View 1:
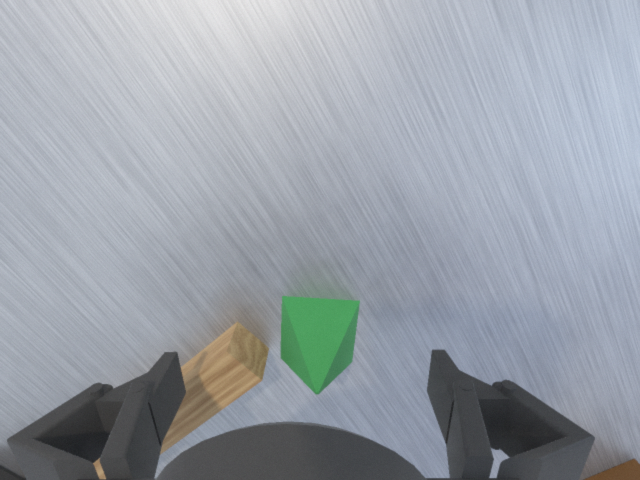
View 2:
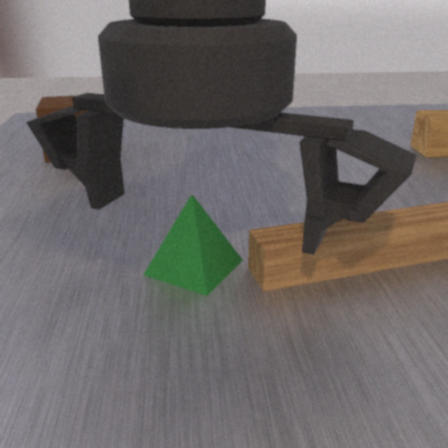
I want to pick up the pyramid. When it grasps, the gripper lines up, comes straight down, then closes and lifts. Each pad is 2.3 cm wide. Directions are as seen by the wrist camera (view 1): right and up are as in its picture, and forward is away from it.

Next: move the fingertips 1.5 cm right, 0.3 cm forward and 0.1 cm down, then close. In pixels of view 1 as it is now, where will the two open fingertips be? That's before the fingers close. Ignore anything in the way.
(218, 374) and (461, 372)

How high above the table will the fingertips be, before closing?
2.7 cm

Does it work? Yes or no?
Yes

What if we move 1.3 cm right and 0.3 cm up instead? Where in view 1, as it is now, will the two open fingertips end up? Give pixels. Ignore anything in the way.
(211, 364) and (458, 362)

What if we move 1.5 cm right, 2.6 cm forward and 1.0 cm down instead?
(232, 374) and (444, 372)

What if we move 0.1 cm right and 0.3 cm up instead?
(183, 366) and (430, 365)

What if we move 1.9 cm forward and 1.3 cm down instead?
(197, 384) and (416, 382)
